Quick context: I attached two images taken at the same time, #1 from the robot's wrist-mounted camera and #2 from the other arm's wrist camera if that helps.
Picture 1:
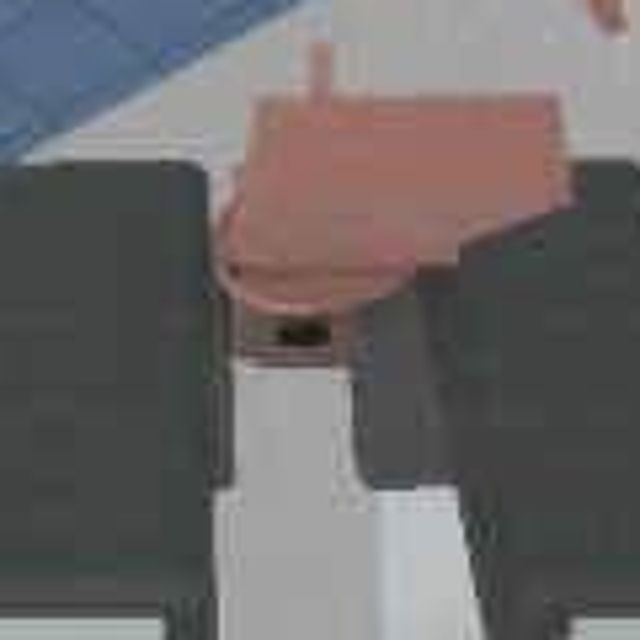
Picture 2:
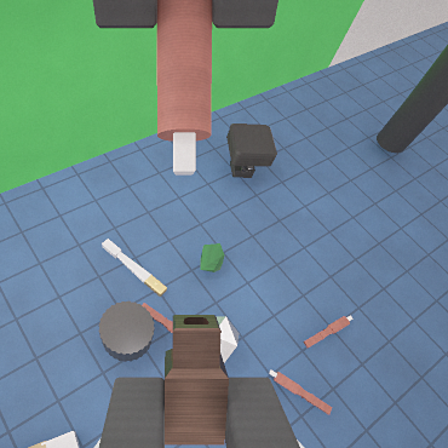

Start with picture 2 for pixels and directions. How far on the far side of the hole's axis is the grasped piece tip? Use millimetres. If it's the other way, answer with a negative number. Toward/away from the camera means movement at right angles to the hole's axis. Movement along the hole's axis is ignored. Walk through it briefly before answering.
Picture 2: tip at (183, 173), hole at (195, 320)
Picture 1: tip at (289, 266), hole at (302, 325)
Let g be the gap along the axis, d the offset away from picture 2's camera, and s the offset to the right in picture 2
s ≈ -2.6 mm
In picture 2 it looks 26.5 mm out along the axis: 0.92 g + 0.4 d + 0.01 s = 26.5
In picture 1 it looks -3.6 mm out along the axis: 0.23 g - 0.93 d + 0.29 s = -3.6
Solving: g = 24.8 mm, d = 9.2 mm
=> 9.2
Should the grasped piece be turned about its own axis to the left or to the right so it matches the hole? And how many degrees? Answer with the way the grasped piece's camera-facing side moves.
right, 1°
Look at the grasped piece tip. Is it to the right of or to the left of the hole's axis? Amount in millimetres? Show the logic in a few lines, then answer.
Tip at (183, 173), hole at (195, 320)
Gap along the axis ≈ 24.9 mm
Pushed straight in, it lands at (182, 302)
Its miss has a component of 13.8 px to the left
Scale that way ≈ 5.25 px/mm
Offset = 13.8 / 5.25 = 2.6 mm
=> left, 2.6 mm
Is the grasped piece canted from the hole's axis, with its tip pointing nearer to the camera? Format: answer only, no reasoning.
yes
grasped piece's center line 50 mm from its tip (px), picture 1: (362, 195)
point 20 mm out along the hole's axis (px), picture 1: (321, 396)
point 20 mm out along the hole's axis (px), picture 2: (199, 203)
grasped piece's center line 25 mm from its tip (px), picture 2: (184, 24)
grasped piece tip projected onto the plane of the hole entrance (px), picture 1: (272, 206)
